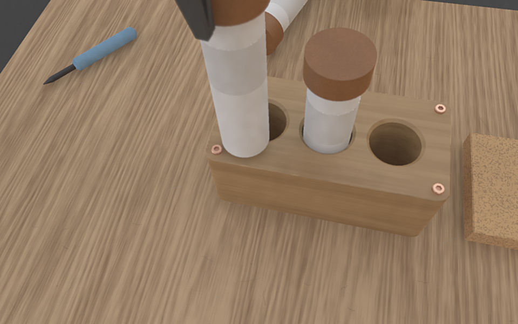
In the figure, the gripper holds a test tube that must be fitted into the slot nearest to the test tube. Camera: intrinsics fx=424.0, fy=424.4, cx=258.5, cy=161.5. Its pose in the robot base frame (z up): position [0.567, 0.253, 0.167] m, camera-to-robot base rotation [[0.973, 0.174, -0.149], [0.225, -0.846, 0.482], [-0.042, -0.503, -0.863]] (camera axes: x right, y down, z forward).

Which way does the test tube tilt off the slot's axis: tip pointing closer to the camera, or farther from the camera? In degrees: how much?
0 degrees
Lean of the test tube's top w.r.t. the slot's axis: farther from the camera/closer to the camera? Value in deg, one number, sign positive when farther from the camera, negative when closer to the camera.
0
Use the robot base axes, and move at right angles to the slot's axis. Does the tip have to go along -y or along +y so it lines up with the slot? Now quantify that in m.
+y, 0.013 m
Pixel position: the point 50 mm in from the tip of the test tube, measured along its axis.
(236, 64)
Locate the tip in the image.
(245, 138)
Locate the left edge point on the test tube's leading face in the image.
(224, 140)
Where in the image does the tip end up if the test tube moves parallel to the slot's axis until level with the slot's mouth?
(245, 139)
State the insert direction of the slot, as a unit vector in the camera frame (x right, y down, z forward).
[0.04, 0.50, 0.86]
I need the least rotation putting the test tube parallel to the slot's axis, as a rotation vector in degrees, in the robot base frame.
[0, 0, 0]
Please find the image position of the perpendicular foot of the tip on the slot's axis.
(261, 118)
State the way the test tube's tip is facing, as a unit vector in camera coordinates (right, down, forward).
[0.04, 0.50, 0.86]
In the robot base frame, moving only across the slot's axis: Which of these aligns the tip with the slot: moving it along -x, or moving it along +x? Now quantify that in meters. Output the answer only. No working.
+x, 0.005 m
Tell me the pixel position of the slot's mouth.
(261, 119)
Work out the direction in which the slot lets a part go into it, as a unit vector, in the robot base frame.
[0.00, 0.00, -1.00]
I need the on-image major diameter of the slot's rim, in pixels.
49 px
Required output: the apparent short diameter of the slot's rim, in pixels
40 px
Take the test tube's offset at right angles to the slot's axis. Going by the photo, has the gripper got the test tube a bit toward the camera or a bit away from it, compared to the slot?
A bit toward the camera, 11 mm.
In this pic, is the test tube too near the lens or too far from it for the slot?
Too near
